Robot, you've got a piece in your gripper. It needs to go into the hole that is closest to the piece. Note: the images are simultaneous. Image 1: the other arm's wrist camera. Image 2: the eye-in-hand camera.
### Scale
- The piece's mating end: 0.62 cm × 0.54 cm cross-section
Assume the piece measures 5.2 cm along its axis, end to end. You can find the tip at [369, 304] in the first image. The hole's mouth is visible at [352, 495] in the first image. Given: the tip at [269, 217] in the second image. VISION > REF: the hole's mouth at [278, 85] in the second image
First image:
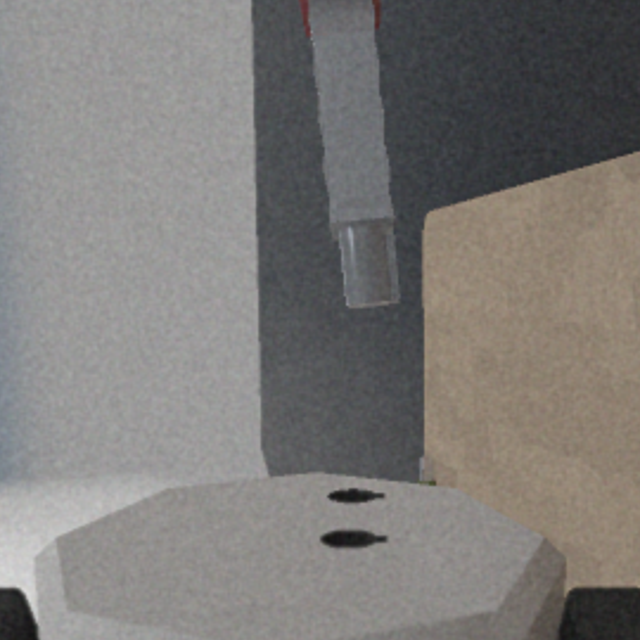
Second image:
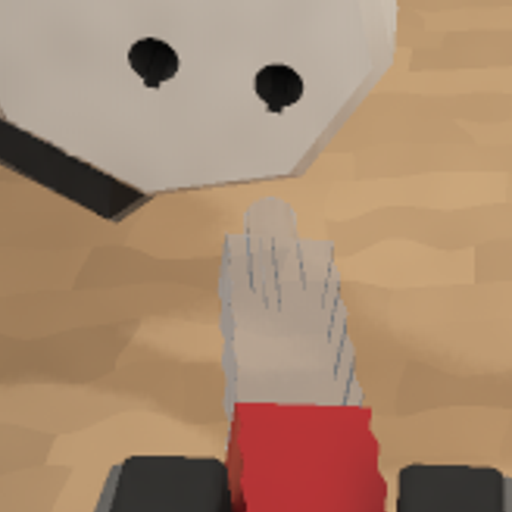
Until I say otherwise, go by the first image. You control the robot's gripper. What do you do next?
Swing the piece's back end 5 degrees right and 10 degrees closer to the camera, pivoting on its tip. Move the piece 0.002 m left and 0.002 m closer to the camera. Then slide it straight in.
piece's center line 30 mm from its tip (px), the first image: [344, 42]
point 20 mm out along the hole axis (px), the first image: [351, 327]
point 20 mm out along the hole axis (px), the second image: [257, 185]
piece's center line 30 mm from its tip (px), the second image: [293, 415]
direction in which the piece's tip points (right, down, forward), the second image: [-0.16, -0.60, 0.79]
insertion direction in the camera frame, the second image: [0.03, -0.65, 0.76]
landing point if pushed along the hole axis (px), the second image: [292, 103]
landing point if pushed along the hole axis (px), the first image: [369, 491]
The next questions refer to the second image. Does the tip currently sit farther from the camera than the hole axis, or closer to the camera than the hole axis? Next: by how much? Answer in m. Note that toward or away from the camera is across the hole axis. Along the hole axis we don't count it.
farther, 0.002 m
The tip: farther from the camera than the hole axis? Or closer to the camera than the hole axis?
farther
